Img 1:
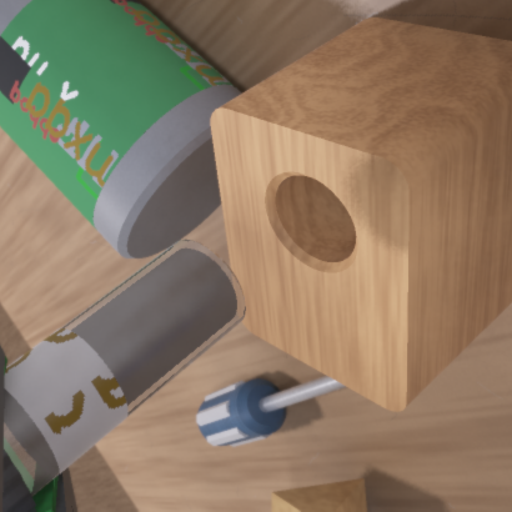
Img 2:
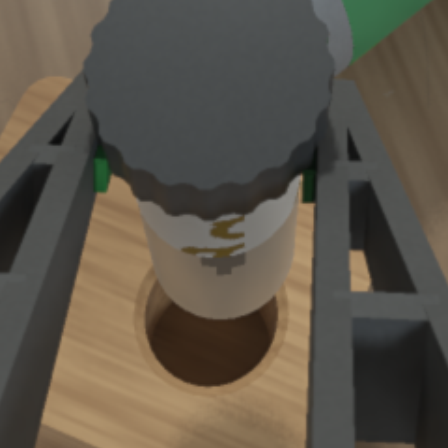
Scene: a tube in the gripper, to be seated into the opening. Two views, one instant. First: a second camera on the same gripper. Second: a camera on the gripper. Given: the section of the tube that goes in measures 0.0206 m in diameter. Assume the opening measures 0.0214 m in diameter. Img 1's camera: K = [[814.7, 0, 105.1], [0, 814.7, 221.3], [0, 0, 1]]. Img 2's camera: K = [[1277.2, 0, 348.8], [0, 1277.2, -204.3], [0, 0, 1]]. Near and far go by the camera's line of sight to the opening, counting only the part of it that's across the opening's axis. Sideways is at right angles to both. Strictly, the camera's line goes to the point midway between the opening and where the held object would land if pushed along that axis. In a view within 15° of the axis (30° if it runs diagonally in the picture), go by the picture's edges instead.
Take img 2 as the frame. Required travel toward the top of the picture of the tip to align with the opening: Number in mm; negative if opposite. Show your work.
Tip at [223, 245], opening at [211, 312]
Gap along the axis ≈ 26.3 mm
Pushed straight in, it lands at [220, 289]
Its miss has a component of 23.6 px toward the top of the picture
Scale that way ≈ 6.54 px/mm
Offset = 23.6 / 6.54 = 3.6 mm
Final answer: -3.6

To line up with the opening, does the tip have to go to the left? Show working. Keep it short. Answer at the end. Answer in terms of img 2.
Tip at [223, 245], opening at [211, 312]
Gap along the axis ≈ 26.3 mm
Pushed straight in, it lands at [220, 289]
Its miss has a component of 7.7 px to the right
Scale that way ≈ 6.24 px/mm
Offset = 7.7 / 6.24 = 1.2 mm
Final answer: yes

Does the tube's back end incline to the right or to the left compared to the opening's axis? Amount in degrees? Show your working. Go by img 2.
Tip at [223, 245]
50 mm back along its center line: [213, 120]
If it were straight, that would be at [230, 127]
The difference has a component of 17.2 px to the left
At about 8.92 px/mm, that's 17.2 / 8.92 = 1.9 mm
Its back end leans asin(1.9 / 50) = 2° that way, so its tip points to the right
Final answer: 2° left

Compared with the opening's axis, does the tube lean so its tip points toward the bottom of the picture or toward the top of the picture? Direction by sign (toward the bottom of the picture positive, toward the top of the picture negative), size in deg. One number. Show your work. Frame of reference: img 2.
Tip at [223, 245]
50 mm back along its center line: [213, 120]
If it were straight, that would be at [230, 127]
The difference has a component of 7.1 px toward the top of the picture
At about 8.66 px/mm, that's 7.1 / 8.66 = 0.8 mm
Its back end leans asin(0.8 / 50) = 1° that way, so its tip points toward the bottom of the picture
Final answer: +1
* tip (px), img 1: [210, 279]
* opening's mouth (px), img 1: [309, 223]
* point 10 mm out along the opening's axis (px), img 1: [278, 246]
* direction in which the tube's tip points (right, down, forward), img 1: [0.75, -0.51, 0.42]
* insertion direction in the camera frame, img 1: [0.75, -0.48, 0.44]
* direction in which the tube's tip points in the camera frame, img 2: [-0.06, 0.57, 0.82]
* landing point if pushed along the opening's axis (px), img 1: [295, 217]

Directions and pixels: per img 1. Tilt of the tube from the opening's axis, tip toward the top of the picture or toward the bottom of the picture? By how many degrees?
2° up

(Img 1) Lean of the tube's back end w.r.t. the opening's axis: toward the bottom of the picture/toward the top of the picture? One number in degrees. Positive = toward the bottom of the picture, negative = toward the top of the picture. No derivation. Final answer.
+2
